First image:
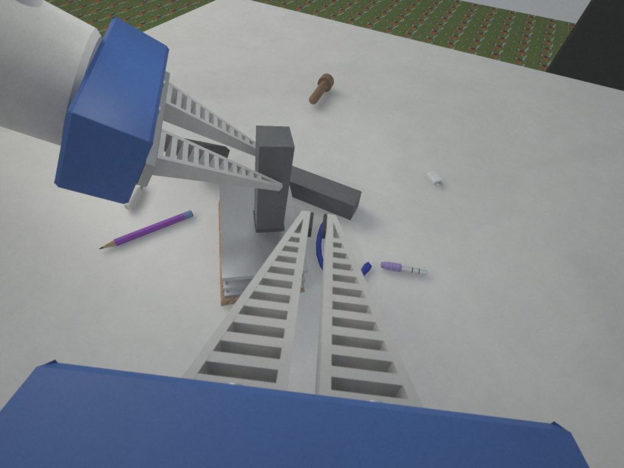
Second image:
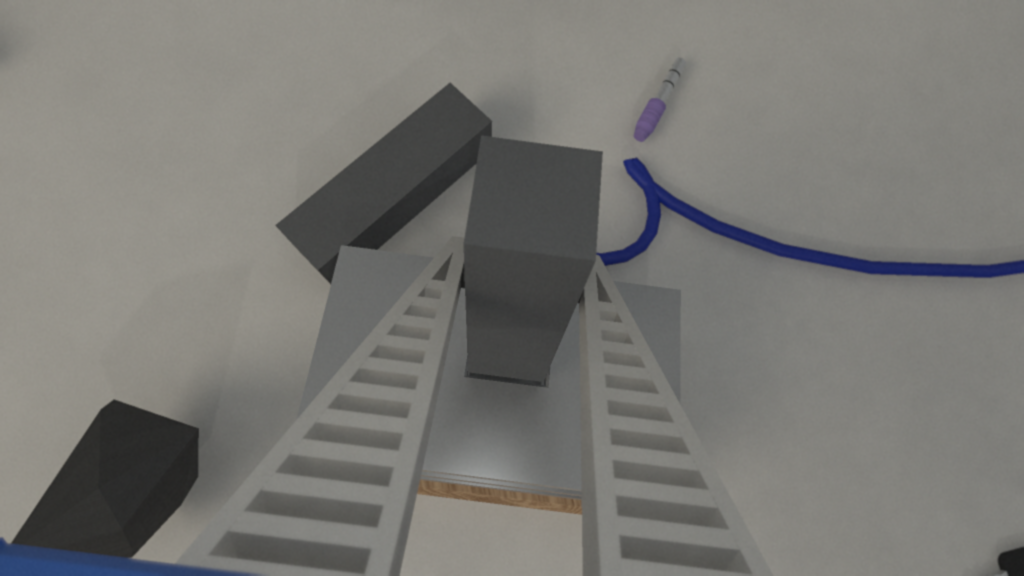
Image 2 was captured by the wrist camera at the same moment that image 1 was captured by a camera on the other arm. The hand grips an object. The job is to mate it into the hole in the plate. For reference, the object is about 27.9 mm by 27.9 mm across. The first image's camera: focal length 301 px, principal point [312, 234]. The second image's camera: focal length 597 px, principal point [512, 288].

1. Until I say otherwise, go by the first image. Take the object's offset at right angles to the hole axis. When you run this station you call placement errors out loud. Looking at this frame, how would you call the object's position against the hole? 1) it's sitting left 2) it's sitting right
1
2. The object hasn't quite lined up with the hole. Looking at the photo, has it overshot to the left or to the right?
It has overshot to the left.
